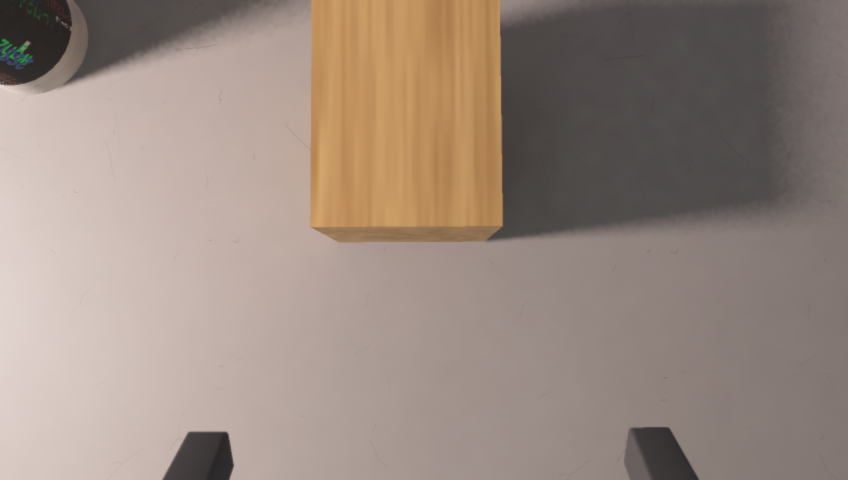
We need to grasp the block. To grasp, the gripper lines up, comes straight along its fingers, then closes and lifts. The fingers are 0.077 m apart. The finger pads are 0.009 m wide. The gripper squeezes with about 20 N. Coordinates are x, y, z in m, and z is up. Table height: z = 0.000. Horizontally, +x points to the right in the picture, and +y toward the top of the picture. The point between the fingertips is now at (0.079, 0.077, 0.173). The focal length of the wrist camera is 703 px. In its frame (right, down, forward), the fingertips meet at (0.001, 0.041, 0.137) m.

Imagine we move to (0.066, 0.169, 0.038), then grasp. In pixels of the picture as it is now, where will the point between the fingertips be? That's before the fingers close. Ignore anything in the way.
(396, 134)

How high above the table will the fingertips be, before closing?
0.038 m

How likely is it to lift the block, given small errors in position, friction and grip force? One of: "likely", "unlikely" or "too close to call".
too close to call
